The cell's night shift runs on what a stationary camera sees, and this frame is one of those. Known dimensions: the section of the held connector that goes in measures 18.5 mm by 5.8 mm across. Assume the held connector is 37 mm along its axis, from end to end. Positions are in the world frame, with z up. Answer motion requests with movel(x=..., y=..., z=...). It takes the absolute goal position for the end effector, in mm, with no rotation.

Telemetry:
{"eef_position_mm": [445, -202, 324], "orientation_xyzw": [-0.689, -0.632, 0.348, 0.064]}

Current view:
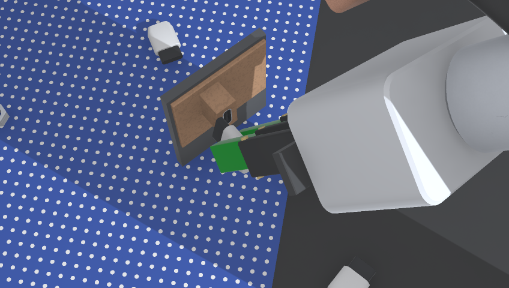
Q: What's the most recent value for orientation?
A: [-0.689, -0.632, 0.348, 0.064]
